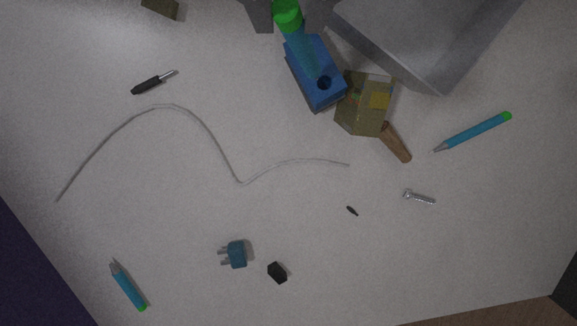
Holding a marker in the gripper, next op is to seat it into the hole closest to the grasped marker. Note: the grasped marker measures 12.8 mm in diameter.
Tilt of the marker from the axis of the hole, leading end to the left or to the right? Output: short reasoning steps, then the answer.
Leading end at (317, 79)
50 mm back along its center line: (307, 59)
If it were straight, that would be at (318, 54)
The difference has a component of 9.9 px to the left
At about 1.45 px/mm, that's 9.9 / 1.45 = 6.8 mm
Its back end leans asin(6.8 / 50) = 8° that way, so its leading end points to the right
Answer: right
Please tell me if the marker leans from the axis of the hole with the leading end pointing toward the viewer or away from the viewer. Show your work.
Leading end at (317, 79)
50 mm back along its center line: (307, 59)
If it were straight, that would be at (318, 54)
The difference has a component of 4.6 px toward the viewer
At about 1.46 px/mm, that's 4.6 / 1.46 = 3.2 mm
Its back end leans asin(3.2 / 50) = 4° that way, so its leading end points away from the viewer
Answer: away
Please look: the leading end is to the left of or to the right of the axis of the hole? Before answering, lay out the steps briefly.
Leading end at (317, 79), hole at (324, 82)
Gap along the axis ≈ 9.3 mm
Pushed straight in, it lands at (316, 82)
Its miss has a component of 7.4 px to the left
Scale that way ≈ 1.07 px/mm
Offset = 7.4 / 1.07 = 6.9 mm
Answer: left
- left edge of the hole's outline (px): (317, 82)
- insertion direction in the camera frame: [0.11, -0.02, 0.99]
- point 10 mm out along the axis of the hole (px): (324, 78)
